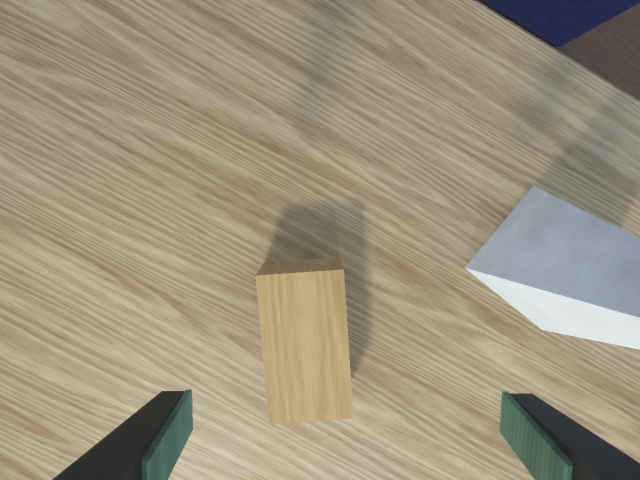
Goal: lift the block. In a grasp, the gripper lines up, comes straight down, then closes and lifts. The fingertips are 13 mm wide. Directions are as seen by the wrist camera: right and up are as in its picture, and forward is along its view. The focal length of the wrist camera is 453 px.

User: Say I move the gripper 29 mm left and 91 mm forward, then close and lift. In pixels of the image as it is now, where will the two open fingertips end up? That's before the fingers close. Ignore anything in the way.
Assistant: [185, 341] and [371, 343]

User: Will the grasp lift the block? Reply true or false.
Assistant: true

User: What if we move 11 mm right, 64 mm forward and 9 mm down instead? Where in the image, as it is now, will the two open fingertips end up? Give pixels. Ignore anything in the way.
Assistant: [257, 376] and [468, 378]

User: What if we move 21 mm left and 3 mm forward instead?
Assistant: [128, 405] and [429, 407]
